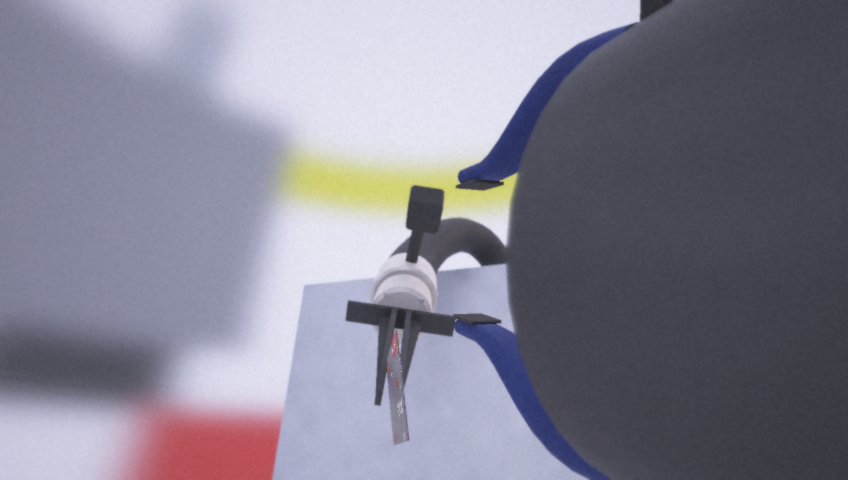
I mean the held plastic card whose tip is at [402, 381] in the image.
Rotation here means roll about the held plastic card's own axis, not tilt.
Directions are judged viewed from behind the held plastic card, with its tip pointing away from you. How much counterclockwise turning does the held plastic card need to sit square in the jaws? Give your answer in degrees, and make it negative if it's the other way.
15
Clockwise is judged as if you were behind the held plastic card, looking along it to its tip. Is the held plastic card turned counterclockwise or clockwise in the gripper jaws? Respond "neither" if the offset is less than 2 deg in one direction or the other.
clockwise
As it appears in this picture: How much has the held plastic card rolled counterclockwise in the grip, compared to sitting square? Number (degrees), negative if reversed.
15
